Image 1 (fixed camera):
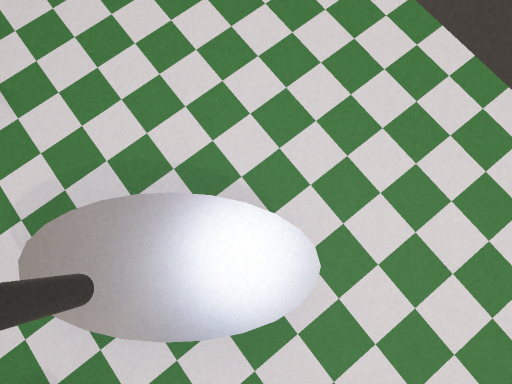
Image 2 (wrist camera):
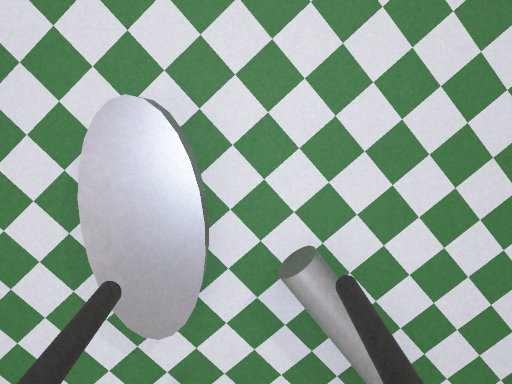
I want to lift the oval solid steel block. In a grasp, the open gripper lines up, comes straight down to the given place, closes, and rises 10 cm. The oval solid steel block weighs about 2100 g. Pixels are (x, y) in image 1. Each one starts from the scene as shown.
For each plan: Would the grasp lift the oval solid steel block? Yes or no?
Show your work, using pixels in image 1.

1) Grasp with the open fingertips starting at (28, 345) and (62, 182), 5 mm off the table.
Way in: clear.
The fingers overlap it by 19 mm from their tips.
They meet a corner or a slope.
That's too steep for friction to hold.
Answer: No

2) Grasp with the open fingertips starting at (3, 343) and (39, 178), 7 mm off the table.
Way in: clear.
Between the pads: nothing. They close 5 mm to the side of it.
Answer: No
